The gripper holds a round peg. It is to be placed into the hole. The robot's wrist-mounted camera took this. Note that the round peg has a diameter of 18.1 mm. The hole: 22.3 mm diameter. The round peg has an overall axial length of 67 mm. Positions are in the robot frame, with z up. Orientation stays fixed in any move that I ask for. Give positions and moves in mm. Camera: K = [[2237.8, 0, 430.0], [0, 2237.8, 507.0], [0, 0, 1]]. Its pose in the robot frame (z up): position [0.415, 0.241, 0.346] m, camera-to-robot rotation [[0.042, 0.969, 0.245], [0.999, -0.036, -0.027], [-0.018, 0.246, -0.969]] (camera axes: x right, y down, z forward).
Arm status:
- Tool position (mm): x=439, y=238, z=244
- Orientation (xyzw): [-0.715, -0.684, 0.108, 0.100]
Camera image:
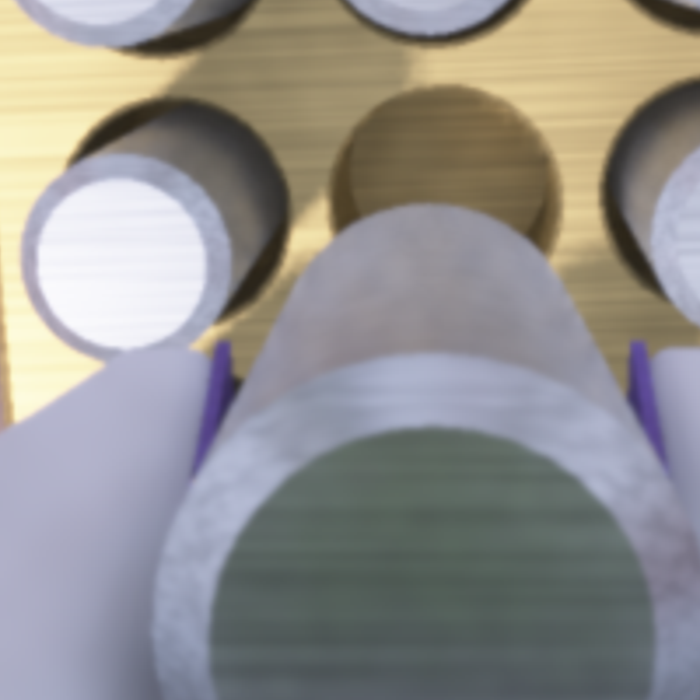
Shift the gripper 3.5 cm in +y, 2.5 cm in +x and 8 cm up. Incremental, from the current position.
x=25, y=35, z=80

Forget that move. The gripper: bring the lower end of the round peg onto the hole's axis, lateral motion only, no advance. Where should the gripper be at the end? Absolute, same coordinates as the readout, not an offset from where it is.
x=440, y=238, z=244
